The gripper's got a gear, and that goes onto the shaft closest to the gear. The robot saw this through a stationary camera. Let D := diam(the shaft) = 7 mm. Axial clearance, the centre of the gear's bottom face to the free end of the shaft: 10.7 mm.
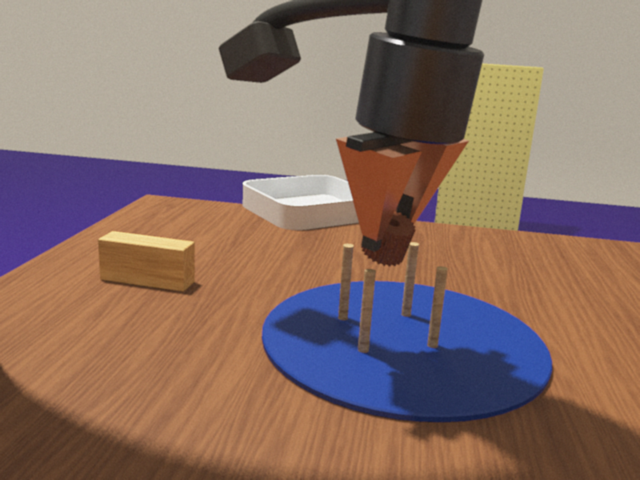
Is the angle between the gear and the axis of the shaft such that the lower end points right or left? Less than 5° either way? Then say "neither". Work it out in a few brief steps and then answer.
Lower end at (382, 252)
20 mm back along its center line: (392, 226)
If it were straight, that would be at (385, 221)
The difference has a component of 7.5 px right
At about 1.66 px/mm, that's 7.5 / 1.66 = 4.5 mm
Its top leans asin(4.5 / 20) = 13° that way, so its lower end points left
Answer: left
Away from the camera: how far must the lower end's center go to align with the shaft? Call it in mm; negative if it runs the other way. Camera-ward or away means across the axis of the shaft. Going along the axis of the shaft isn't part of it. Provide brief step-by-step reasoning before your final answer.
Lower end at (382, 252), shaft at (370, 270)
Gap along the axis ≈ 10.7 mm
Pushed straight on, it lands at (380, 268)
Its miss has a component of 3.1 px away from the camera
Scale that way ≈ 0.56 px/mm
Offset = 3.1 / 0.56 = 5.5 mm
Answer: -5.5
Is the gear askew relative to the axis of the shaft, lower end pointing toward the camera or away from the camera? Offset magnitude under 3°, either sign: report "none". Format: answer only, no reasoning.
away
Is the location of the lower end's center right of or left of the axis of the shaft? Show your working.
Lower end at (382, 252), shaft at (370, 270)
Gap along the axis ≈ 10.7 mm
Pushed straight on, it lands at (380, 268)
Its miss has a component of 10.3 px right
Scale that way ≈ 1.61 px/mm
Offset = 10.3 / 1.61 = 6.4 mm
Answer: right
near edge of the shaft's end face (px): (370, 272)
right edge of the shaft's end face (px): (375, 271)
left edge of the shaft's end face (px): (364, 270)
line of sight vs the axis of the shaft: 69°
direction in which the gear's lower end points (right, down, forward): [-0.25, 0.79, 0.56]
